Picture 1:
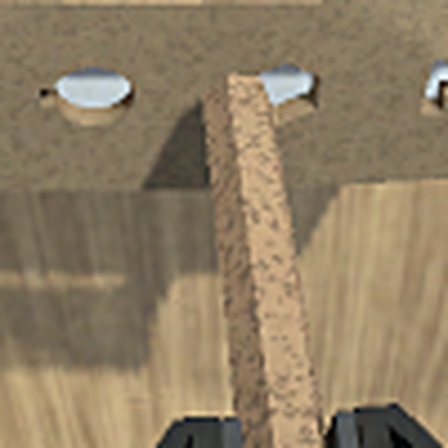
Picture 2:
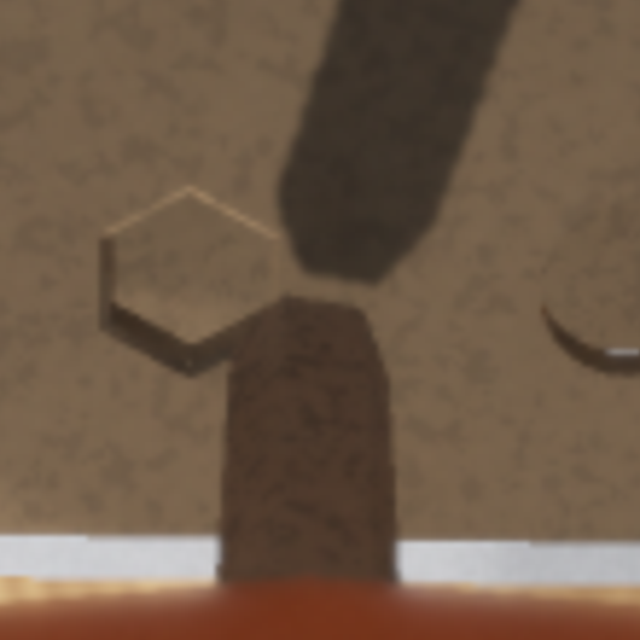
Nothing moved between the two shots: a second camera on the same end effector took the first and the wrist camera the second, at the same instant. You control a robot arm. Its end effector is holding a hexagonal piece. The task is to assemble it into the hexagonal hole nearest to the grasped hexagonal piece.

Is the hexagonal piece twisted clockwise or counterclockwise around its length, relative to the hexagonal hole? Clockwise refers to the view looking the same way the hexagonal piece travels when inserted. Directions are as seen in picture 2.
counterclockwise
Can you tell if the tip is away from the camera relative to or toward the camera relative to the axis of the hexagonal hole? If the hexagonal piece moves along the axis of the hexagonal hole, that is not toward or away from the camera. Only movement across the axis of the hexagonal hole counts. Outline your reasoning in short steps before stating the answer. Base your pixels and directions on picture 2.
Picture 2: tip at (309, 363), hexagonal hole at (189, 284)
Picture 1: tip at (236, 96), hexagonal hole at (282, 95)
Let g be the gap along the axis, d the offset away from picture 2's camera, and s the offset to the right in picture 2
s ≈ 5.9 mm
In picture 2 it looks 3.2 mm out along the axis: 0.38 g + 0.92 d - 0.05 s = 3.2
In picture 1 it looks -0.8 mm out along the axis: 0.7 g - 0.69 d - 0.2 s = -0.8
Solving: g = 3.0 mm, d = 2.5 mm
=> away
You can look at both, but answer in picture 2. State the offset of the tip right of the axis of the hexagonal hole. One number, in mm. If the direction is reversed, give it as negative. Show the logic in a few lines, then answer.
Tip at (309, 363), hexagonal hole at (189, 284)
Gap along the axis ≈ 3.0 mm
Pushed straight in, it lands at (309, 338)
Its miss has a component of 122.6 px right
Scale that way ≈ 20.71 px/mm
Offset = 122.6 / 20.71 = 5.9 mm
=> +5.9
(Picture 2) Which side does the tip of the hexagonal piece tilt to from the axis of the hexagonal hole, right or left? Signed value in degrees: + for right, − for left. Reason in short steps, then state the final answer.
Tip at (309, 363)
20 mm back along its center line: (309, 556)
If it were straight, that would be at (309, 556)
The difference has a component of 0.0 px left
At about 23.88 px/mm, that's 0.0 / 23.88 = 0.0 mm
Its rear end leans asin(0.0 / 20) = 0° that way
=> 0
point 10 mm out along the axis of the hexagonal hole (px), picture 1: (294, 158)
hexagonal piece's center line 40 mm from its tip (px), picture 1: (278, 410)
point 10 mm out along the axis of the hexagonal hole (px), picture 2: (181, 368)
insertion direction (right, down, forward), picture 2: [0.00, -0.48, 0.88]
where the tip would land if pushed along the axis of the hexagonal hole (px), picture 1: (233, 78)
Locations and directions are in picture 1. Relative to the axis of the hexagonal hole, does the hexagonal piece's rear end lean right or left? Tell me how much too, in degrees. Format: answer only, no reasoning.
0°
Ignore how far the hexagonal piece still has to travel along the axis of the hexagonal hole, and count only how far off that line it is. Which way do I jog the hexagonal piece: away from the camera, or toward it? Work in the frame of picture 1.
away
